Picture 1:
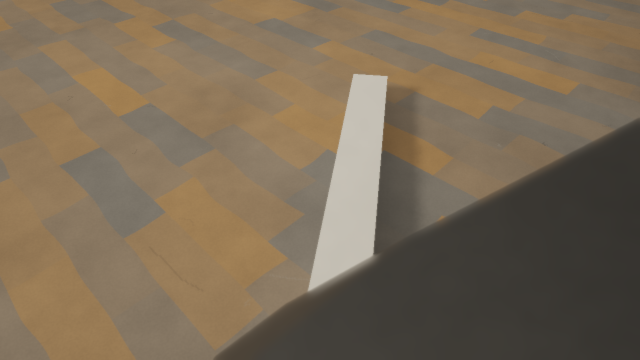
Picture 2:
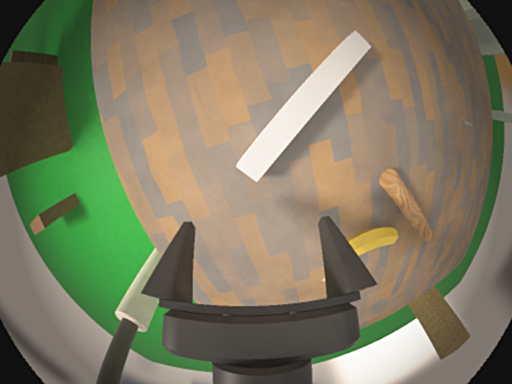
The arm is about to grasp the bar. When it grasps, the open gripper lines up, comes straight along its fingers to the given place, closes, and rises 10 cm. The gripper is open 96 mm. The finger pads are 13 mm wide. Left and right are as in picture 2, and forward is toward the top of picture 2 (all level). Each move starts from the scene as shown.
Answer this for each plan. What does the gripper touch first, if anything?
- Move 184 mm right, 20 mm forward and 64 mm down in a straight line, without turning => The rod
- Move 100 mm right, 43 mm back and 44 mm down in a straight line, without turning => The banana
